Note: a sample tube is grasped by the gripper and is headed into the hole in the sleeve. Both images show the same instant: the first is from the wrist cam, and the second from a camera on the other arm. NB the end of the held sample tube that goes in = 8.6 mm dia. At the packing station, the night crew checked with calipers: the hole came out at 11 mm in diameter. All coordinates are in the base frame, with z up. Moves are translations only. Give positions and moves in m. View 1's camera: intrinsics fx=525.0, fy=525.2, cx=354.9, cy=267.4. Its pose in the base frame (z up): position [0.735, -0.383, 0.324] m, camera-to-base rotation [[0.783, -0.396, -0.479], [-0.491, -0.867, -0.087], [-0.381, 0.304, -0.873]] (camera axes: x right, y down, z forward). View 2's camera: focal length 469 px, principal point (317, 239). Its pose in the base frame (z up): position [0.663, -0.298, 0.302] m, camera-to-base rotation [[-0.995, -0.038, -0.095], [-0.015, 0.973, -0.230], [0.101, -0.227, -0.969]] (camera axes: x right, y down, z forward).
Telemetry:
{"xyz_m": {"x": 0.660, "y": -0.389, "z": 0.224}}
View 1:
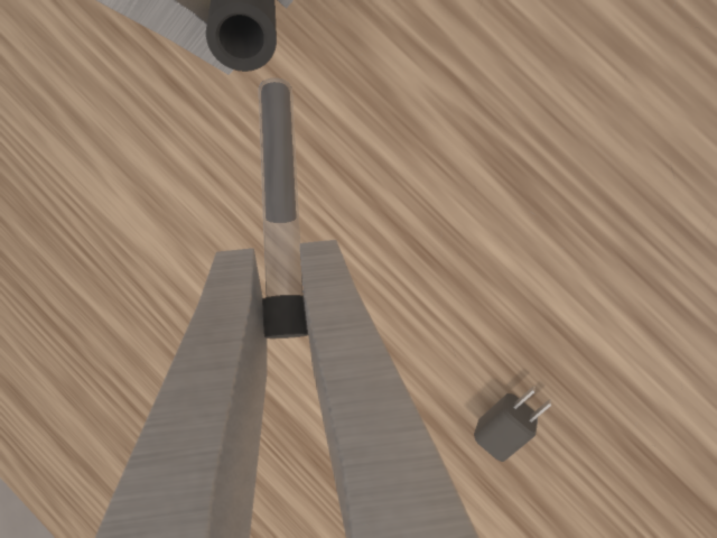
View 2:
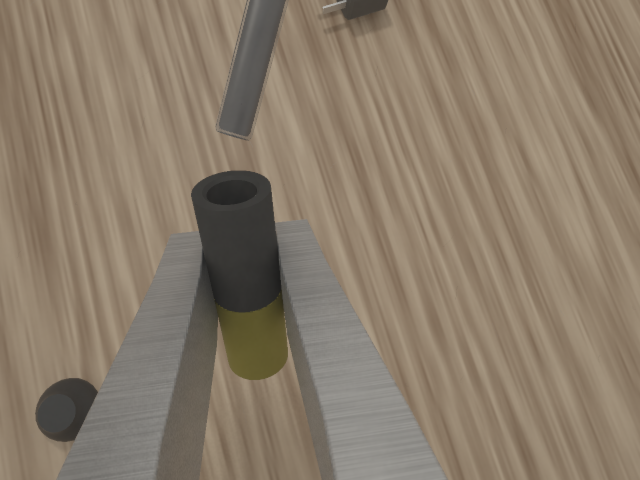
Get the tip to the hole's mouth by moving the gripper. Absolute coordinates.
{"x": 0.659, "y": -0.375, "z": 0.226}
